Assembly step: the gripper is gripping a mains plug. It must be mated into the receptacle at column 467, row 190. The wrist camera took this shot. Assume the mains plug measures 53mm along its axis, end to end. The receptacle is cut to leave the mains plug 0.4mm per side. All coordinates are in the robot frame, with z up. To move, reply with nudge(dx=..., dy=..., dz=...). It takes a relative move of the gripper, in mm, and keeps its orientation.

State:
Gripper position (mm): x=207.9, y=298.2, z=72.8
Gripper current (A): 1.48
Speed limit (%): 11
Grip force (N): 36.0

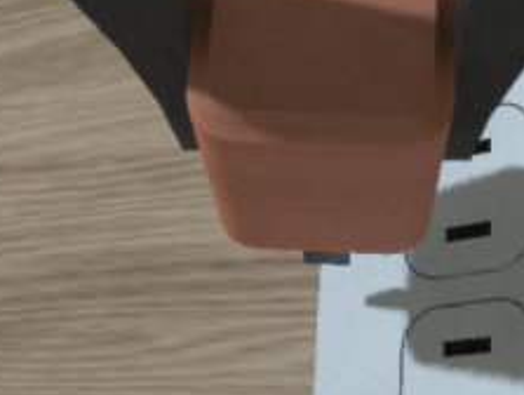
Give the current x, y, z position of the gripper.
x=207.9, y=298.2, z=72.8

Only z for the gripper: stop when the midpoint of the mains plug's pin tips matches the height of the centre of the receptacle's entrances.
nudge(dx=0.0, dy=0.0, dz=-11.0)
